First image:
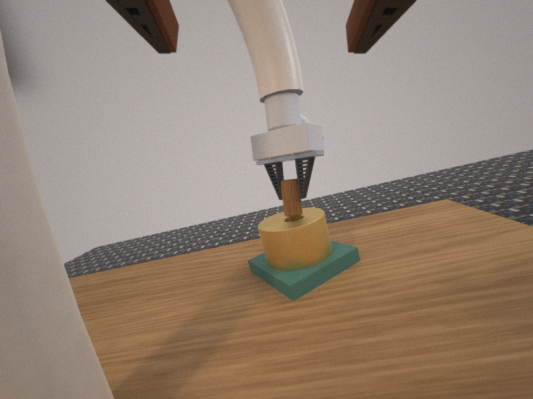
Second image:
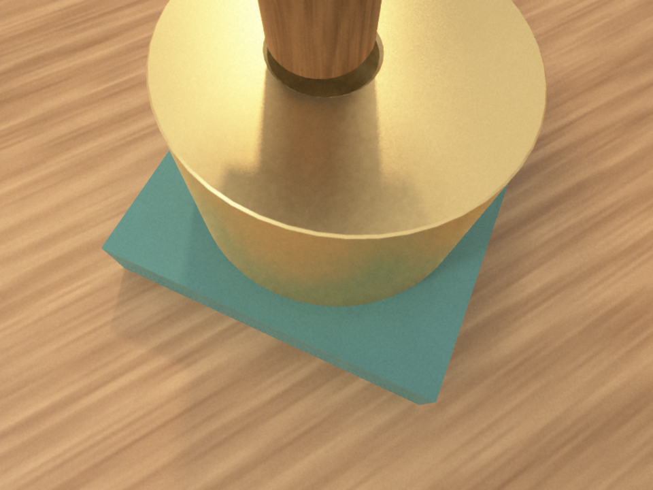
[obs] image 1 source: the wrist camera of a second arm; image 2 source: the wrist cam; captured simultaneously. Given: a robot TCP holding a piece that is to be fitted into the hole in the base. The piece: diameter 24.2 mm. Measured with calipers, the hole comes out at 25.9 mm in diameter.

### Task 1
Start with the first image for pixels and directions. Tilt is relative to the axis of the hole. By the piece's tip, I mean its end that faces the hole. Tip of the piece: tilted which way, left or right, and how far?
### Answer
7° to the left

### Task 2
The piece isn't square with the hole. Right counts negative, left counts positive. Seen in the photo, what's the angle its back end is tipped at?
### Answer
-7°

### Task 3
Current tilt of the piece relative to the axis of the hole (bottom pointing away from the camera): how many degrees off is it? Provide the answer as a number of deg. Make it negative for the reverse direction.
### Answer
-6
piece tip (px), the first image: (293, 215)
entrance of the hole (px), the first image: (293, 218)
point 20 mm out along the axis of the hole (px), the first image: (290, 203)
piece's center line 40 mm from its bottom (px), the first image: (290, 185)
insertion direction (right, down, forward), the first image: [0.24, 0.95, 0.18]
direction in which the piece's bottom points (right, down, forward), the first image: [0.12, 0.99, 0.09]
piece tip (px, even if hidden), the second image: (320, 35)
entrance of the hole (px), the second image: (323, 48)
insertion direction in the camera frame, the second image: [-0.05, 0.37, 0.93]
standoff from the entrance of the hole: 4.1 mm
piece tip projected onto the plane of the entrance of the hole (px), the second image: (319, 50)
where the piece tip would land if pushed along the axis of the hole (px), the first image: (294, 218)

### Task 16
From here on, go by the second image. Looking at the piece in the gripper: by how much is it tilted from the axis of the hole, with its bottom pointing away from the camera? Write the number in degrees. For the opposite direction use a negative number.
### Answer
9

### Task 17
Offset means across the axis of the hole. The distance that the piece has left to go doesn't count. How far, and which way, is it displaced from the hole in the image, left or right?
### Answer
0.8 mm left

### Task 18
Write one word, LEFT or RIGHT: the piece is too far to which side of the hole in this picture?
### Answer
LEFT
